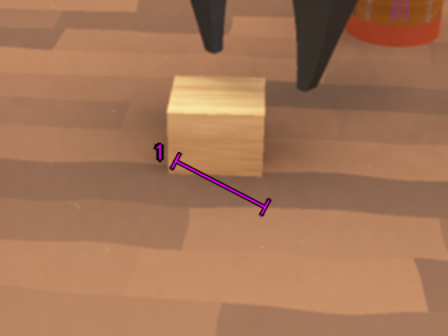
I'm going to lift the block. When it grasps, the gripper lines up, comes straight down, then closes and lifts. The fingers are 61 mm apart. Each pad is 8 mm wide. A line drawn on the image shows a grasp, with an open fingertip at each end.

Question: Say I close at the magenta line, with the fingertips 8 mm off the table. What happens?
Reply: A finger hits the block on the way in.
